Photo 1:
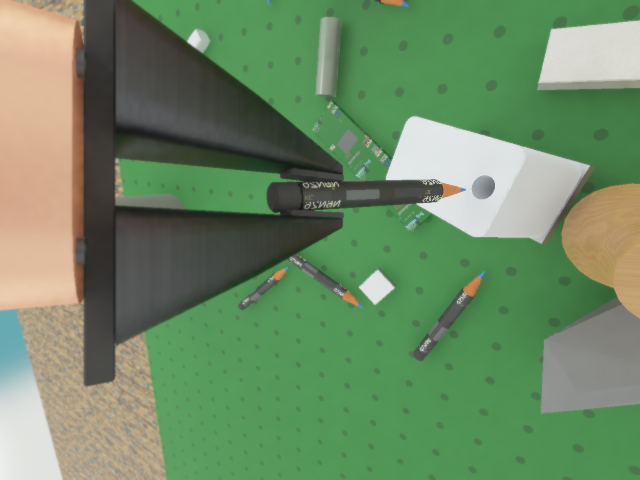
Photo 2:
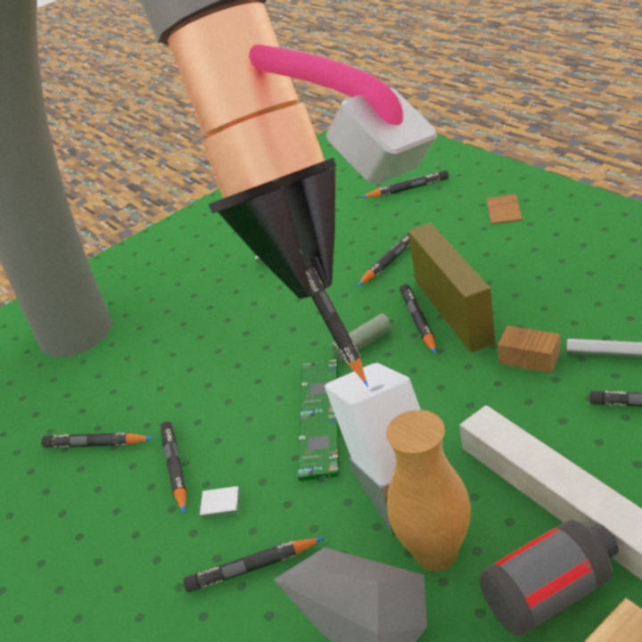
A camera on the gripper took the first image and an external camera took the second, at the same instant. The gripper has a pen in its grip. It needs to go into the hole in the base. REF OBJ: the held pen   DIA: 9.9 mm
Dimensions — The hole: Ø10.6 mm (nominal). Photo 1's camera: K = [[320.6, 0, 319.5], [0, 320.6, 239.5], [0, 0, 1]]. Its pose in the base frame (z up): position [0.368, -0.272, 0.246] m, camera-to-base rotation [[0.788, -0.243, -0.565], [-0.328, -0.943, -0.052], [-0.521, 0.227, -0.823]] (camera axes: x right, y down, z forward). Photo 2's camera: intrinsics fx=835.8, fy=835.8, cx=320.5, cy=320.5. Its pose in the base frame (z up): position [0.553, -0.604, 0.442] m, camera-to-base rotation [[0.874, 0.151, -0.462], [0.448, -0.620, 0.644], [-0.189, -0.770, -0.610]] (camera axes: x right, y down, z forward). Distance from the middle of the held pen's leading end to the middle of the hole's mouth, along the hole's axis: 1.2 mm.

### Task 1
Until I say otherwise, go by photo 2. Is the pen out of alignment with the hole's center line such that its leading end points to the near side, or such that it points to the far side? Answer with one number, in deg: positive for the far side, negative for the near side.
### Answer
0
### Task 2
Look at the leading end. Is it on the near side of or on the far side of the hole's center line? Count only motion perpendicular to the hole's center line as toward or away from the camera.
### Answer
Far side
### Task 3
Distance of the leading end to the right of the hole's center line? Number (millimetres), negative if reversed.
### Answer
-5.2
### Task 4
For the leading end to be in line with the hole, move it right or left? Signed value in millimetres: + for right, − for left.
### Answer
5.2
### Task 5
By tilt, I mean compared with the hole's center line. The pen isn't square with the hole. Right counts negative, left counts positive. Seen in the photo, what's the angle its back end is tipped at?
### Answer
8°
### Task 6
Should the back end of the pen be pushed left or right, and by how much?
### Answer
Right, 8°
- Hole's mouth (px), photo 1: (483,187)
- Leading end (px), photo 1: (465,189)
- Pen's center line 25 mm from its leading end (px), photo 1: (425,191)
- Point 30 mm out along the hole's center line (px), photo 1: (438,180)
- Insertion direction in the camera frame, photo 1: [0.84, 0.00, 0.54]
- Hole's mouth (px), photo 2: (377,388)
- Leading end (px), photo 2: (367,386)
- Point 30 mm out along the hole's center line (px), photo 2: (360,343)
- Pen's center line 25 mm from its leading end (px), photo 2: (349,352)
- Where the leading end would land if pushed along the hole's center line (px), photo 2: (368,388)
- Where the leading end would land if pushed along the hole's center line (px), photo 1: (466,189)
